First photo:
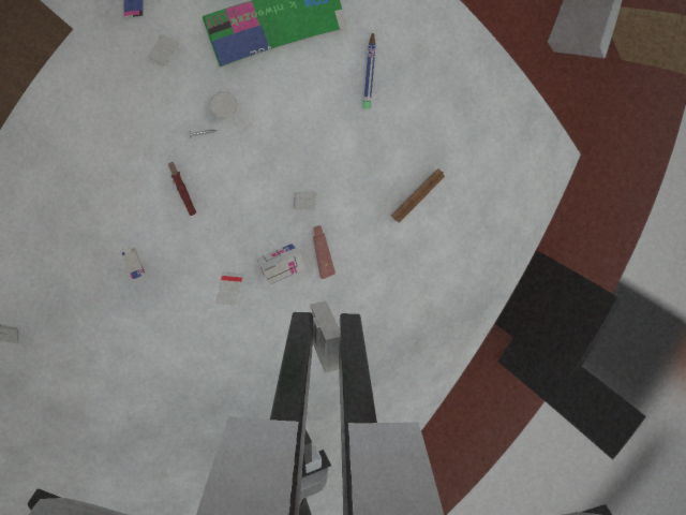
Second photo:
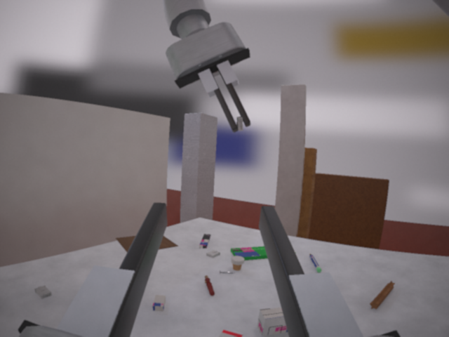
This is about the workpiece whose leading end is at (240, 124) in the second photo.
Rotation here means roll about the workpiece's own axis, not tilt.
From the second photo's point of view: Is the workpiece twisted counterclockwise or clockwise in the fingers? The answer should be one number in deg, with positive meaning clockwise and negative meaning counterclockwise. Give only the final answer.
+20
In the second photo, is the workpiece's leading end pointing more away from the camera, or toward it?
toward
